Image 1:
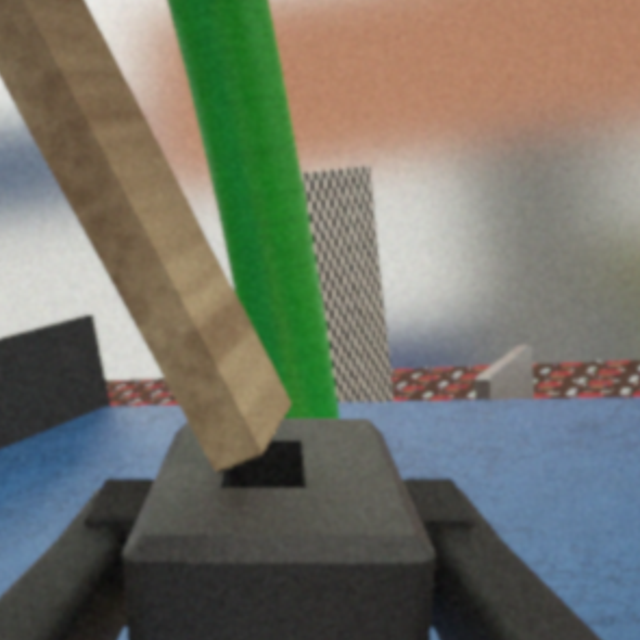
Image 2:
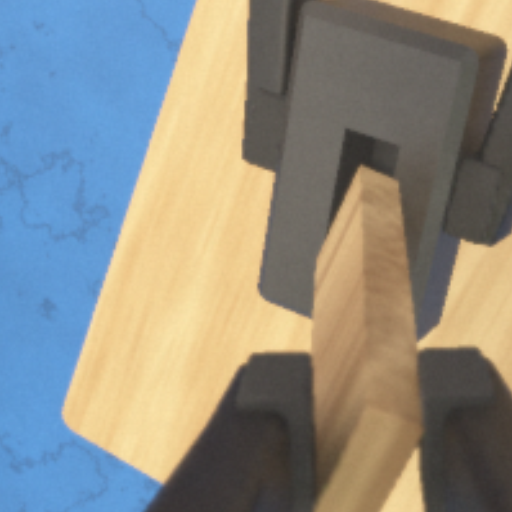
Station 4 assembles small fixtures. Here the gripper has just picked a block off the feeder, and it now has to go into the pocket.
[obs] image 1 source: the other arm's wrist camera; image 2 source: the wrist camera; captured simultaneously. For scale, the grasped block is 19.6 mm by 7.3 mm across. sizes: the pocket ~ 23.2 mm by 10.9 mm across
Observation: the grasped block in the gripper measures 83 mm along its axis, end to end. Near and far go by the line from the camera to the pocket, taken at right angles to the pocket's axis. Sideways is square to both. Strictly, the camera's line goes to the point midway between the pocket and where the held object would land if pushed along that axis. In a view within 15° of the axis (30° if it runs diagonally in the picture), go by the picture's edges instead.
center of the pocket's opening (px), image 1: (264, 462)
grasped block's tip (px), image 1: (256, 437)
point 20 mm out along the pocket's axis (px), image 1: (263, 316)
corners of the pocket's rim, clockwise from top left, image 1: (229, 440), (301, 440), (306, 487), (220, 487)
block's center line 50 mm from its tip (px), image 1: (77, 97)
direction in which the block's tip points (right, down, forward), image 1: [0.46, 0.85, 0.26]
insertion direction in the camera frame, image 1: [0.01, 0.95, 0.30]
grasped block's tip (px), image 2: (356, 220)
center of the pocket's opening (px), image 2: (360, 198)
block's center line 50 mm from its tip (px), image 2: (358, 351)
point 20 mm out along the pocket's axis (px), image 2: (308, 227)
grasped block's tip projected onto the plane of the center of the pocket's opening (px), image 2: (362, 216)
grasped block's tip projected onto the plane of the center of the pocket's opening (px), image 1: (256, 455)
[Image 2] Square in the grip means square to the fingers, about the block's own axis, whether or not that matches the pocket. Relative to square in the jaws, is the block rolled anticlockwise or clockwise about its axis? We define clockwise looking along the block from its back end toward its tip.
clockwise
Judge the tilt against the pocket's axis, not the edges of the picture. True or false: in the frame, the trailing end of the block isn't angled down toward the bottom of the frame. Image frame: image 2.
False
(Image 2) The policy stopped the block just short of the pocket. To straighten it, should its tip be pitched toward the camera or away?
Its tip should be pitched toward the camera.
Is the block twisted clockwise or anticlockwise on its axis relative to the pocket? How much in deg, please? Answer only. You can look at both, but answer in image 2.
clockwise, 13.4°
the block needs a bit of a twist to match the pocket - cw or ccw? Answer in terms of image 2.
ccw
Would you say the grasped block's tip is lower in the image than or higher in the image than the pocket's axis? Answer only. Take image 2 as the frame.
lower
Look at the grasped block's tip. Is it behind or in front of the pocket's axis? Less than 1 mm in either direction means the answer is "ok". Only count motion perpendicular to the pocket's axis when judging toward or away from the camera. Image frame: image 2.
behind
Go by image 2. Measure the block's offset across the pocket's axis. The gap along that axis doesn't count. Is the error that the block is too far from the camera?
Yes
